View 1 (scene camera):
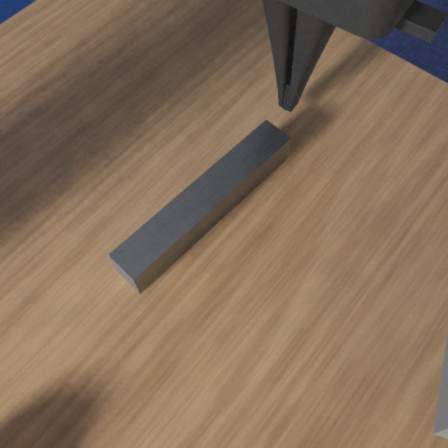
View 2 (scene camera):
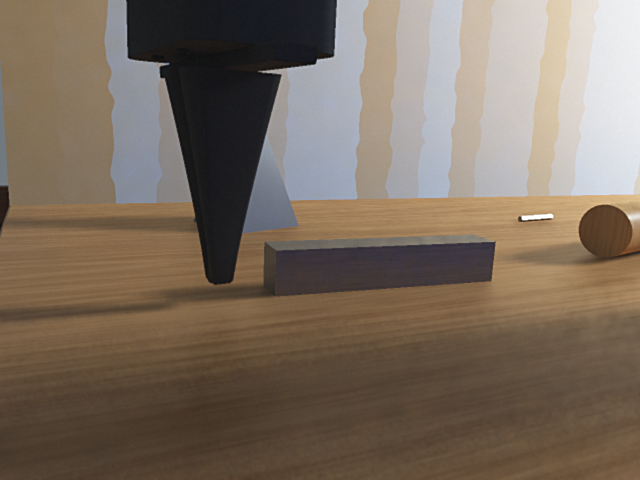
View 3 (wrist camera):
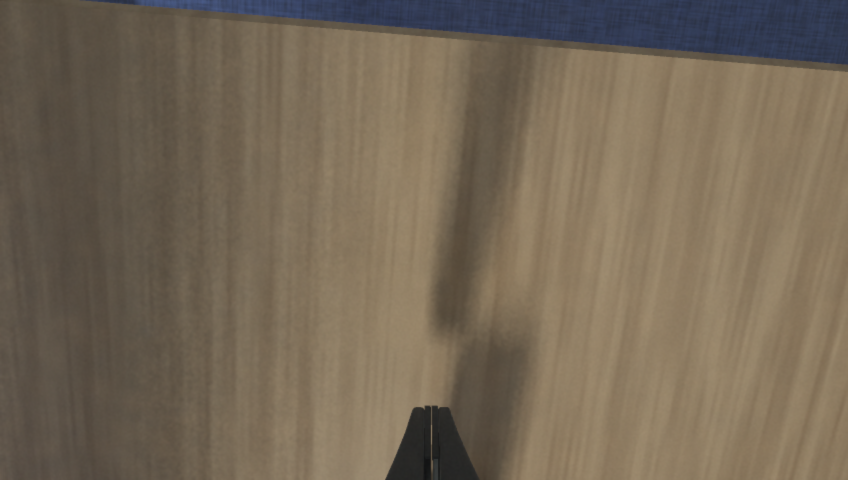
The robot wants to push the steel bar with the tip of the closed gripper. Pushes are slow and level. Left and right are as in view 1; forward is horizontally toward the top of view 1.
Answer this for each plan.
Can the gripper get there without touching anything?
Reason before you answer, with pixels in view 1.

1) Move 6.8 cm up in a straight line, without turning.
Path of the gripper's tip: (288, 105) to (304, 18)
Height above the table: 1.0 cm to 7.8 cm
Nothing is in the way.
Answer: Yes
